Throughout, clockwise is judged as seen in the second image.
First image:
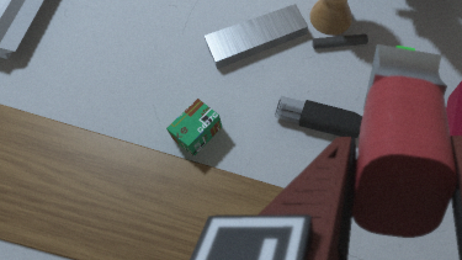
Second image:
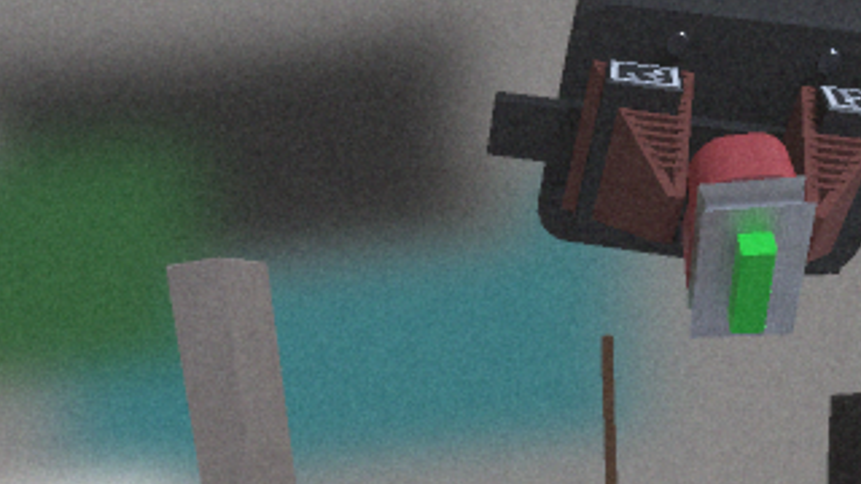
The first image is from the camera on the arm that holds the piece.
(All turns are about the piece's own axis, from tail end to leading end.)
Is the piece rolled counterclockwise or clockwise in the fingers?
Counterclockwise
